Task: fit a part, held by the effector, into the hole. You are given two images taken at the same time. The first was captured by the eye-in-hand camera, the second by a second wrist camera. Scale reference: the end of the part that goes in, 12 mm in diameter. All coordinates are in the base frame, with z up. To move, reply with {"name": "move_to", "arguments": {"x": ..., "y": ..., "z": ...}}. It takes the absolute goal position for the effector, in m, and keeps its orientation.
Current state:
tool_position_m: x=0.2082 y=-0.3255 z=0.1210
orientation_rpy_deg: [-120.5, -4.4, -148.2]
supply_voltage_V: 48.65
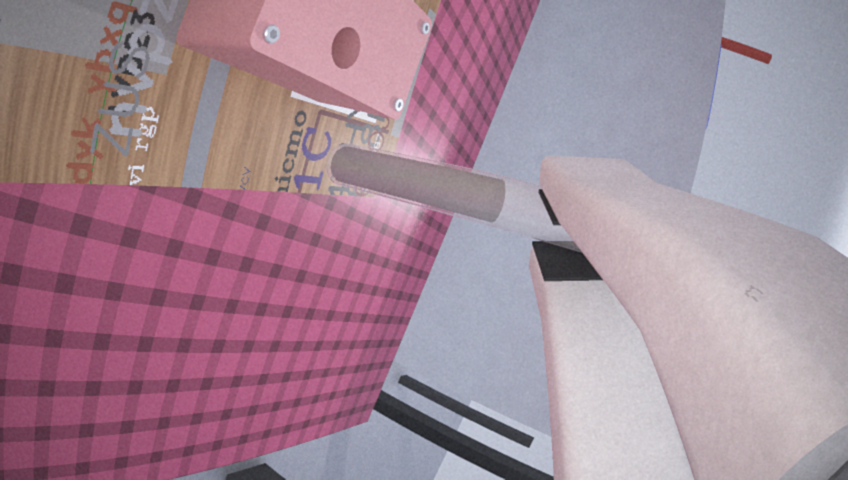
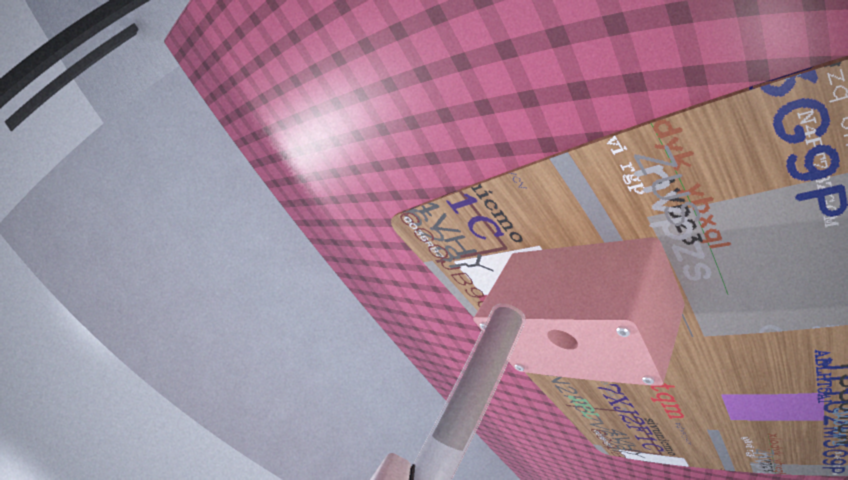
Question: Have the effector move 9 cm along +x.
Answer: {"name": "move_to", "arguments": {"x": 0.2982, "y": -0.3255, "z": 0.1210}}
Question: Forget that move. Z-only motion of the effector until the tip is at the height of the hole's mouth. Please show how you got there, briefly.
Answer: Now at x=0.2082 y=-0.3255 z=0.1210
Move by x=0.0000 y=0.0000 z=-0.0143
x: 0.2082 + 0.0000 = 0.2082
y: -0.3255 + 0.0000 = -0.3255
z: 0.1210 - 0.0143 = 0.1067
=> {"name": "move_to", "arguments": {"x": 0.2082, "y": -0.3255, "z": 0.1067}}
